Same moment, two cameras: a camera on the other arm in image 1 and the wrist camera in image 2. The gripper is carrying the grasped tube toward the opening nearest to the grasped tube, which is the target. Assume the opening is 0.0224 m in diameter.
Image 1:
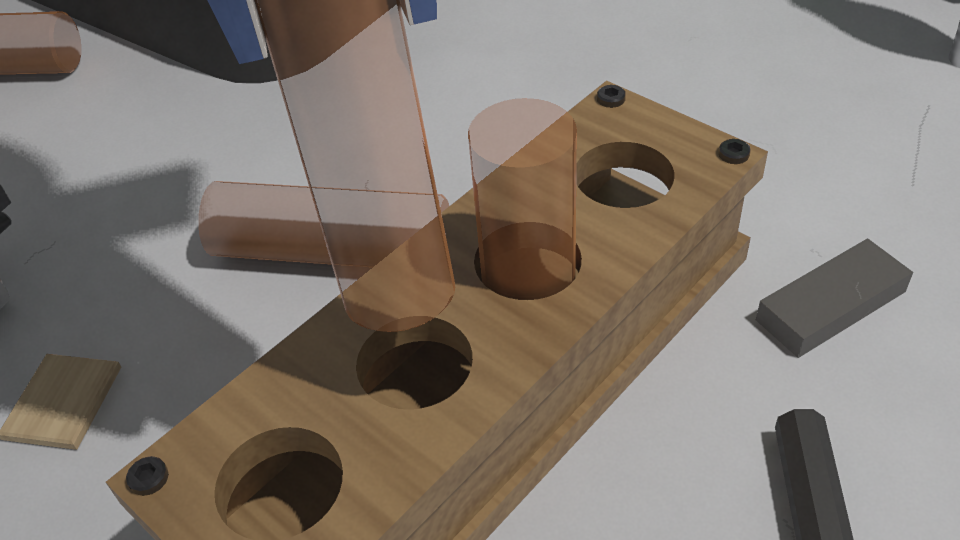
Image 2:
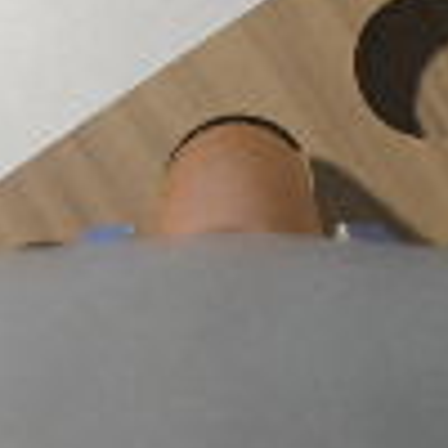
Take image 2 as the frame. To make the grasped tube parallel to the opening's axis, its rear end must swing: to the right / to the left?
left
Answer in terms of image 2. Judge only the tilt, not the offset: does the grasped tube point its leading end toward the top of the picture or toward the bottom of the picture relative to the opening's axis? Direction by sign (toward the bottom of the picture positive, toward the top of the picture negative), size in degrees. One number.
-10
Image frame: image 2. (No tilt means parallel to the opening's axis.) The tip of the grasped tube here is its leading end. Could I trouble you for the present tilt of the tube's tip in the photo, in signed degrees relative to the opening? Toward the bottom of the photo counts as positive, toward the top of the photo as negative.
-10°
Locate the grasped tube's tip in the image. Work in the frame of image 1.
(400, 297)
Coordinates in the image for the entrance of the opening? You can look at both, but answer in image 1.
(414, 360)
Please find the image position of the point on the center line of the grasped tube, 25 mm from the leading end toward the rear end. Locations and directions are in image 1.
(371, 179)
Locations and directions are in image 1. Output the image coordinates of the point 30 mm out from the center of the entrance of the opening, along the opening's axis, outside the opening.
(393, 251)
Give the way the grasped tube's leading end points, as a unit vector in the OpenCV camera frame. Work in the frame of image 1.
[0.13, 0.78, 0.61]
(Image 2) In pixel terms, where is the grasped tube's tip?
(236, 194)
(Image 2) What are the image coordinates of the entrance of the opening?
(238, 189)
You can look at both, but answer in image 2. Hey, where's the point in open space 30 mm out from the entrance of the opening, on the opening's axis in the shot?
(232, 198)
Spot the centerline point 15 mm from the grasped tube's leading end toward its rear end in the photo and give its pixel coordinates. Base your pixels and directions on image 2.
(236, 219)
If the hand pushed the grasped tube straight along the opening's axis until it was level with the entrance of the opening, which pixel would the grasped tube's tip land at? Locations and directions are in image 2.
(240, 189)
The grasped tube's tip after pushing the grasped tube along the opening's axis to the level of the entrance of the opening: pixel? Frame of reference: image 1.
(413, 361)
